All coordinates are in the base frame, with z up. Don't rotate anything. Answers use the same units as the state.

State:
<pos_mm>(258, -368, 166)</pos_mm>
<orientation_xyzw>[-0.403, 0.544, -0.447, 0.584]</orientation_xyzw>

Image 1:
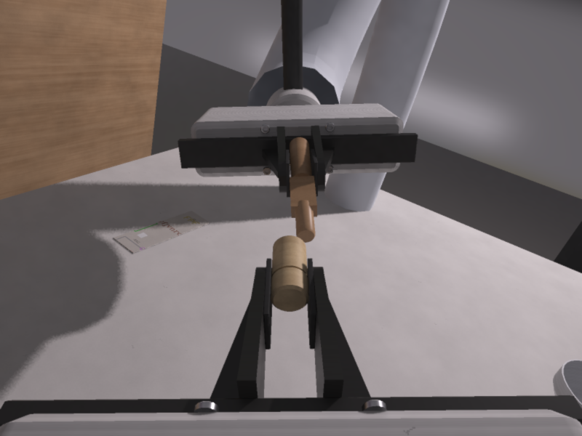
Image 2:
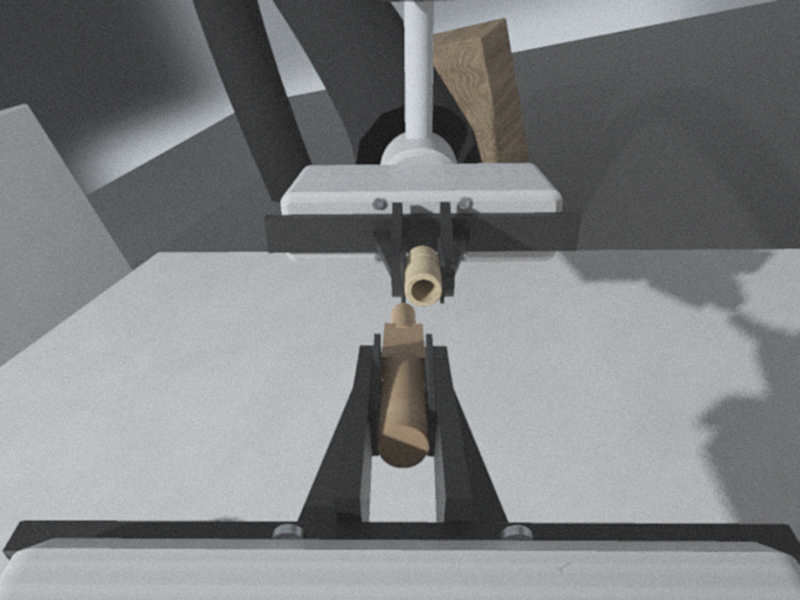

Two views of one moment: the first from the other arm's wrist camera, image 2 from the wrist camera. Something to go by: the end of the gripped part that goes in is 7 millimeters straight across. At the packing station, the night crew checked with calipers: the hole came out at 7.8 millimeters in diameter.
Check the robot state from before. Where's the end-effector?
(258, -368, 166)
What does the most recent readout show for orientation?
[-0.403, 0.544, -0.447, 0.584]
